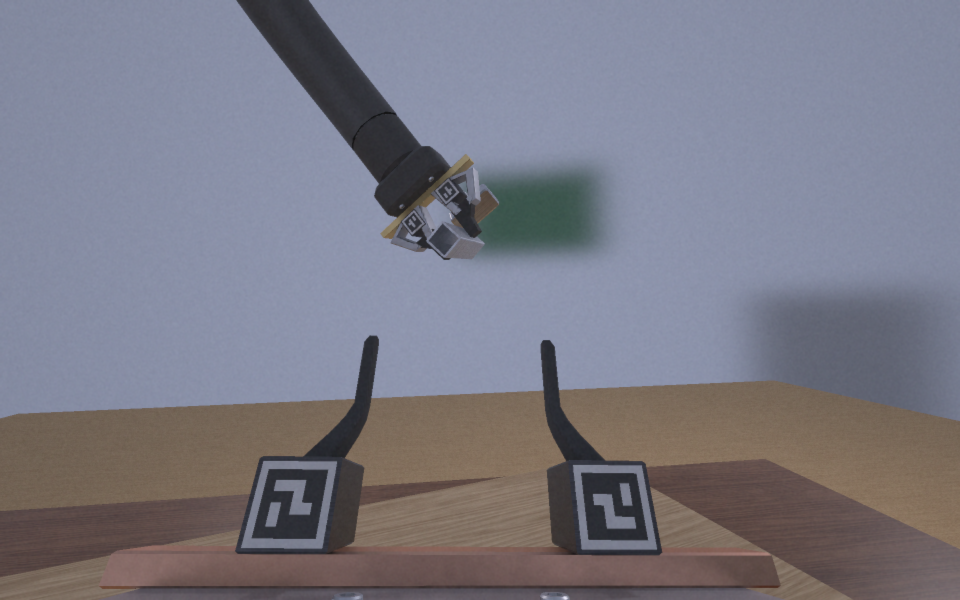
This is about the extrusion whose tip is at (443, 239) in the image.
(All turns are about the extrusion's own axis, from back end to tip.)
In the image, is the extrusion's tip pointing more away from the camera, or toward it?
toward

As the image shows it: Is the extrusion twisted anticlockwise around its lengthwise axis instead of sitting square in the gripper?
yes
